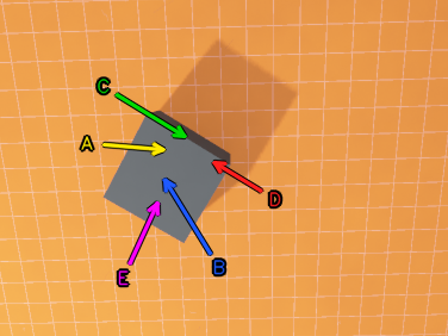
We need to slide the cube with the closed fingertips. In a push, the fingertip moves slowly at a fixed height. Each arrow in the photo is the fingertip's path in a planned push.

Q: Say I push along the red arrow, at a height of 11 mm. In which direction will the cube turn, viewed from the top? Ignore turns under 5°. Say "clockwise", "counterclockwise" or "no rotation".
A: counterclockwise

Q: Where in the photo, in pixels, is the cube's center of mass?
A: (171, 174)

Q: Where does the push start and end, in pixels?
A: From (260, 190) to (214, 162)
